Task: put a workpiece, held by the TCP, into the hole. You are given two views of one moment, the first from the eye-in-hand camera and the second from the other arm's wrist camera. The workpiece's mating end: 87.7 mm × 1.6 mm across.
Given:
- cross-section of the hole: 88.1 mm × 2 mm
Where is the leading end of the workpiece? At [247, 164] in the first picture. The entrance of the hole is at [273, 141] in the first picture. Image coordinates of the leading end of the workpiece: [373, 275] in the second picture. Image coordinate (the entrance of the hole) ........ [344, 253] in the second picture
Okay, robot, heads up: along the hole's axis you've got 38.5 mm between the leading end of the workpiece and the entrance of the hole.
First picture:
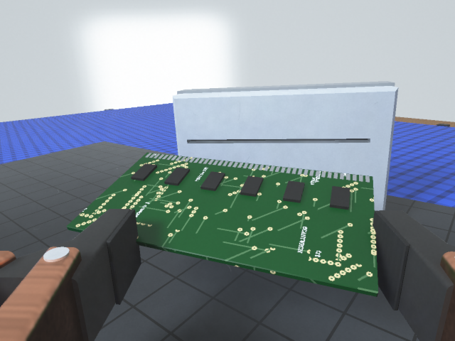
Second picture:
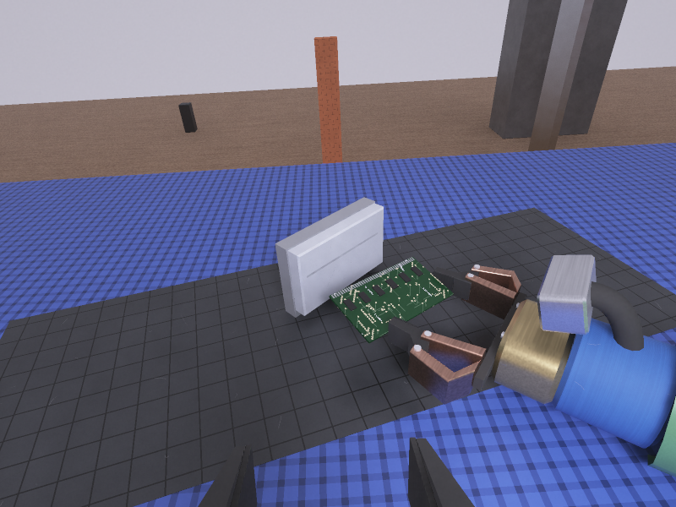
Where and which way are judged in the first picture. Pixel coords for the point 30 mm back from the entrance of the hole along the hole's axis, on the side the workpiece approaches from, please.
[268, 158]
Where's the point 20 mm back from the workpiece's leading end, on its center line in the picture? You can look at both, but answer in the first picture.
[229, 195]
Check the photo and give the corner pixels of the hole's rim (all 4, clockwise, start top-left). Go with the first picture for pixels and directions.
[190, 139], [366, 138], [366, 142], [190, 143]
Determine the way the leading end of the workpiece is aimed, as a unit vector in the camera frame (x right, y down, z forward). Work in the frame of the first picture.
[0.33, -0.53, 0.78]
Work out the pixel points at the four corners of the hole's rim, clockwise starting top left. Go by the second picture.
[308, 275], [376, 233], [376, 234], [308, 277]
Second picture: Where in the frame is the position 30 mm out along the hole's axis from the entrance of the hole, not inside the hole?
[371, 266]
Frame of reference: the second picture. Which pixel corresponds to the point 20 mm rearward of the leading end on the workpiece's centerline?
[390, 292]
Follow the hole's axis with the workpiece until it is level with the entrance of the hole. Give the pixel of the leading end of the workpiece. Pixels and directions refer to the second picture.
[338, 257]
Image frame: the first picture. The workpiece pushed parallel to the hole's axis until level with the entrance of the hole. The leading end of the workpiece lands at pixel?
[258, 141]
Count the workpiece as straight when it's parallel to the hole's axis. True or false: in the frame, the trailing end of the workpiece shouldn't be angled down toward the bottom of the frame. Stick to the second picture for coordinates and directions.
True
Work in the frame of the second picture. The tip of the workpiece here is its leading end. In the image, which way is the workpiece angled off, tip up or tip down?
Tip up
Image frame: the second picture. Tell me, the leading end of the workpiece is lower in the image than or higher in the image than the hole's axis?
lower
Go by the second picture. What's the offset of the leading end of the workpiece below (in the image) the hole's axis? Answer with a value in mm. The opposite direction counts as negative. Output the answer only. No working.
5
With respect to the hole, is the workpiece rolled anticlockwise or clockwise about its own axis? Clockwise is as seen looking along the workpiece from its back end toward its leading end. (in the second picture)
clockwise
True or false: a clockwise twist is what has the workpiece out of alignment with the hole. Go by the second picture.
True
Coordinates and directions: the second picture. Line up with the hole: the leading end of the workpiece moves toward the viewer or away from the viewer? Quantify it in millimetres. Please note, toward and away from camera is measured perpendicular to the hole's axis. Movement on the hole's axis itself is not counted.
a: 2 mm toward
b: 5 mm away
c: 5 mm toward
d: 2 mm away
b
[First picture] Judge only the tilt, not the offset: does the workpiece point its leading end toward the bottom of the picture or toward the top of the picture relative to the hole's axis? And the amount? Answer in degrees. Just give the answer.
15° up
